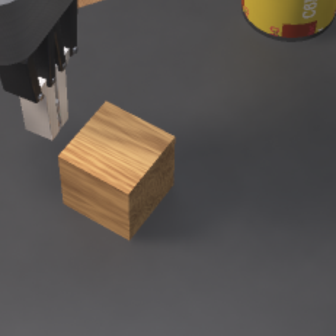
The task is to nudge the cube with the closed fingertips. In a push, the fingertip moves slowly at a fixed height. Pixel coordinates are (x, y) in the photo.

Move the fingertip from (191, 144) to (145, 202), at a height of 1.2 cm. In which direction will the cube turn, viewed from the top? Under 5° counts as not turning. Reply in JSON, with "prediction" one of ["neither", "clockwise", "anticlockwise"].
{"prediction": "clockwise"}
